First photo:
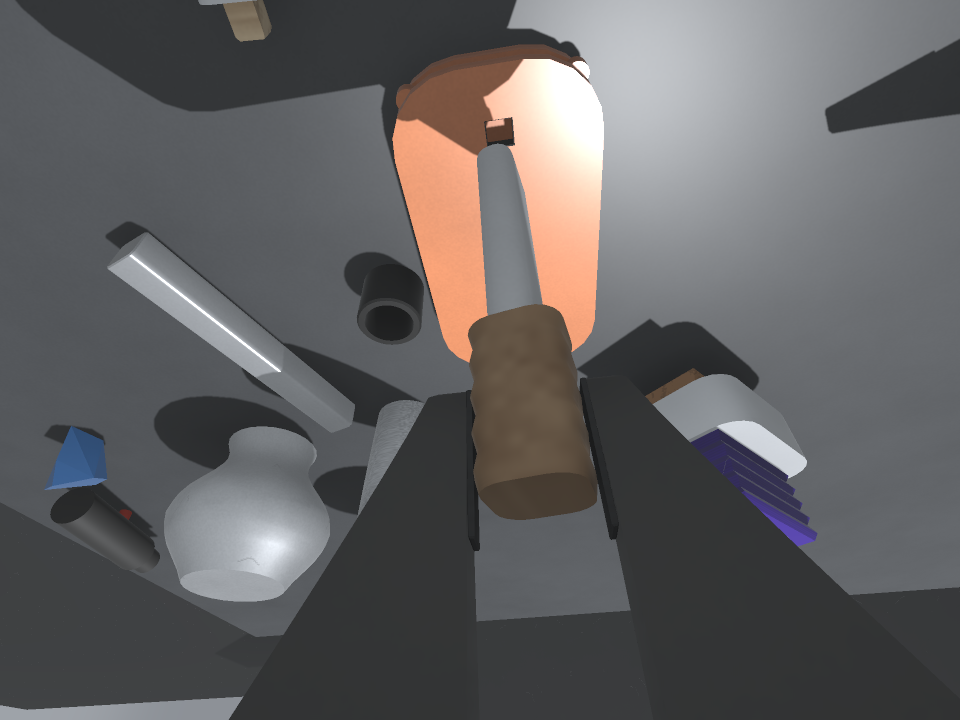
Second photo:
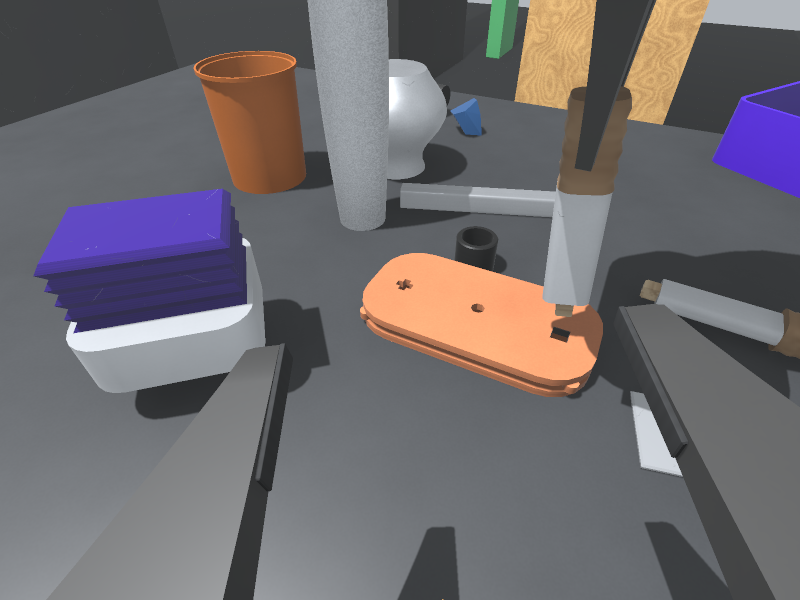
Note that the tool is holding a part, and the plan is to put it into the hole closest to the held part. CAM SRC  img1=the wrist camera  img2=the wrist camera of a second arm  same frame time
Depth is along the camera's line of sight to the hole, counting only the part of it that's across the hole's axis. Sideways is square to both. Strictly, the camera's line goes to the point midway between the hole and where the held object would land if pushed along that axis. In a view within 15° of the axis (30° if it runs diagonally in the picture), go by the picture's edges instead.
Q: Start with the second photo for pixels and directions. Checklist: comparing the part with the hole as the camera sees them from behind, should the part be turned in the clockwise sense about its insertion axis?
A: Yes

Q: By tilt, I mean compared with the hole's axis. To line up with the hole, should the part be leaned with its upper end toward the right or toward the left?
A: Its upper end should be leaned toward the right.

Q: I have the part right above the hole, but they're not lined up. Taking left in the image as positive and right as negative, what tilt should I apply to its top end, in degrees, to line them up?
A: -6°

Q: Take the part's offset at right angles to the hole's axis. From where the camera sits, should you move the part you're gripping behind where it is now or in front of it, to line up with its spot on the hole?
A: In front

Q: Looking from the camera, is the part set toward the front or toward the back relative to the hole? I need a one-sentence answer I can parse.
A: It is set toward the back.

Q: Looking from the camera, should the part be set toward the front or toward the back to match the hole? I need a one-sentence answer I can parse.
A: It should be set toward the front.

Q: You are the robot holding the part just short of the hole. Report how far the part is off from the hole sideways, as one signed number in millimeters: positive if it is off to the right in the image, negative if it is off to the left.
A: -1.4 mm

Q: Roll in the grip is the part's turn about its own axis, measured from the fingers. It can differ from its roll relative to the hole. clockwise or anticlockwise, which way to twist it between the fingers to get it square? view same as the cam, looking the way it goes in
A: clockwise

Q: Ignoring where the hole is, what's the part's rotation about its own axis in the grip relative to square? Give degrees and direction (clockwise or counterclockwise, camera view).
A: 12° counterclockwise

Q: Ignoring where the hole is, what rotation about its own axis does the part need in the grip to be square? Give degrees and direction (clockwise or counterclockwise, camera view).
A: 12° clockwise
